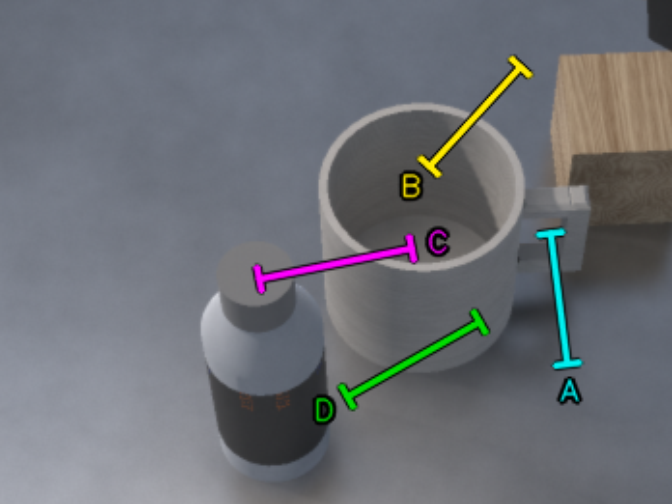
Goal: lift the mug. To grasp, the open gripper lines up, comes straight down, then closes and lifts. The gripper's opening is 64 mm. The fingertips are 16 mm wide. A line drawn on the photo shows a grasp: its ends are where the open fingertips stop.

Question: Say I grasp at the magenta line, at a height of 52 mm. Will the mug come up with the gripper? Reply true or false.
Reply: true
